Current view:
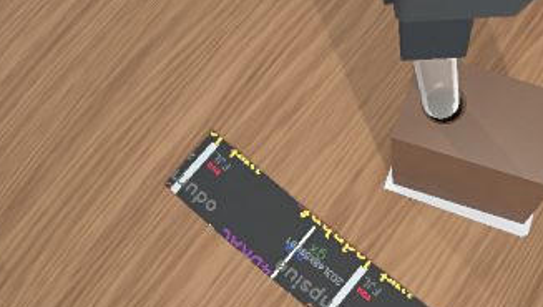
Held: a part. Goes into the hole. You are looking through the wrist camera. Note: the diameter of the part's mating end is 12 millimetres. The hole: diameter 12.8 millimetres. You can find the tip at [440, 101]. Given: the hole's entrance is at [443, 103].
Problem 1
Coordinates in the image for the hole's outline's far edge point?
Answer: [446, 85]
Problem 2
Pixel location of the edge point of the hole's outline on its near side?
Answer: [441, 120]
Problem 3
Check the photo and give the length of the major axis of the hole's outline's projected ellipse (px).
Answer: 38 px
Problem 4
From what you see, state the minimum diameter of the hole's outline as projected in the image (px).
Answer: 35 px
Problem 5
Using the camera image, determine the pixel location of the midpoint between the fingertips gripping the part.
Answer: [428, 5]
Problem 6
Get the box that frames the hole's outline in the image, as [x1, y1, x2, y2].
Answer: [424, 85, 462, 121]
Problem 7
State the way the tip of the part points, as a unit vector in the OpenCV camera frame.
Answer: [0.16, 0.31, 0.94]
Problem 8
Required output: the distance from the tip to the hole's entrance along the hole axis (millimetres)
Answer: 3.9 mm
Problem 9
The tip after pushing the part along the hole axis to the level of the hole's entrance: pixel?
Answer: [440, 106]
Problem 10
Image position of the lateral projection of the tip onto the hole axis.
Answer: [444, 98]
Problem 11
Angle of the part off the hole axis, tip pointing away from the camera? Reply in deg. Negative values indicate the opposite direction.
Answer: 3
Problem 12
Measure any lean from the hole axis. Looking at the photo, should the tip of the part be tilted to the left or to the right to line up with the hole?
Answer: To the left.
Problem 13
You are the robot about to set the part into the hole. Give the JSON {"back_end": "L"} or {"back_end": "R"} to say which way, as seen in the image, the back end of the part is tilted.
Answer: {"back_end": "L"}
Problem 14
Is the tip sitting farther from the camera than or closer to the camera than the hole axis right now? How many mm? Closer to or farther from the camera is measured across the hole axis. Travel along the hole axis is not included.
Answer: Closer, 1.4 mm
